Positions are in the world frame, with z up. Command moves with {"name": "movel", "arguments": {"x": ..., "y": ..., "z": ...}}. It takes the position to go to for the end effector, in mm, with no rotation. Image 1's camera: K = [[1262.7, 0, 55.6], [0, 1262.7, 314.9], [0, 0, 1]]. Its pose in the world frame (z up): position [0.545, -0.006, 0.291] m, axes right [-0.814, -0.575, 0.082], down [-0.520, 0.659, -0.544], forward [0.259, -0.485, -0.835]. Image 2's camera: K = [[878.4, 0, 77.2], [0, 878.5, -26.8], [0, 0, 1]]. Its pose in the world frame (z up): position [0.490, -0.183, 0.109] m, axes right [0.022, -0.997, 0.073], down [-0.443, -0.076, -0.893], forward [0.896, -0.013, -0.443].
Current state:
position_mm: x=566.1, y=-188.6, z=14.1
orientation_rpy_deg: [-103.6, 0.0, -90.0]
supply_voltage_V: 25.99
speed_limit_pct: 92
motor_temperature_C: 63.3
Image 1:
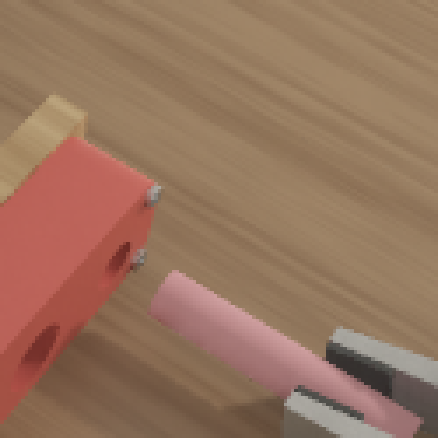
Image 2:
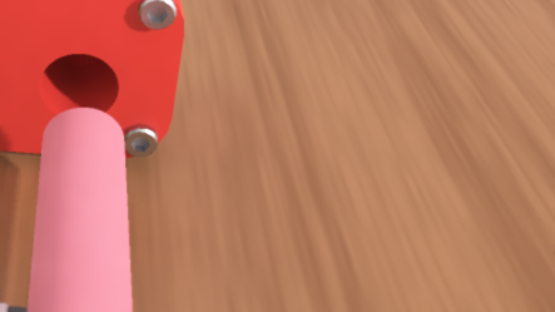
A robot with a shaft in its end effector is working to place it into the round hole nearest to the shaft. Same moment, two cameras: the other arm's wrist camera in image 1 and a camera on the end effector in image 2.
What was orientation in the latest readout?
[-103.6, 0.0, -90.0]
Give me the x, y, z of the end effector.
x=566.1, y=-188.6, z=14.1
